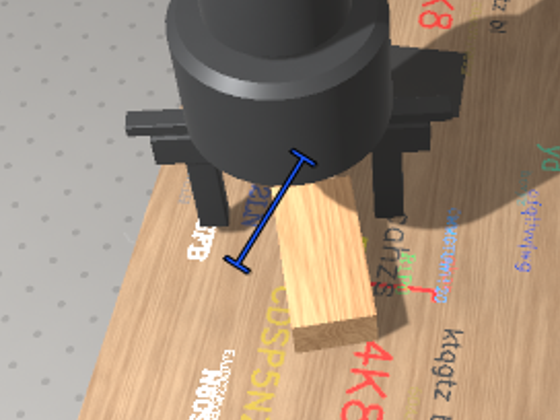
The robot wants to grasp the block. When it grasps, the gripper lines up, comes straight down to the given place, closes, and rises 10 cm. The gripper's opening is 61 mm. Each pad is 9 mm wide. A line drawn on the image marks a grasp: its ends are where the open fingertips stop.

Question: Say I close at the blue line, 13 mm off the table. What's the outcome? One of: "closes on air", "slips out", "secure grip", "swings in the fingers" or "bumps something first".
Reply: slips out
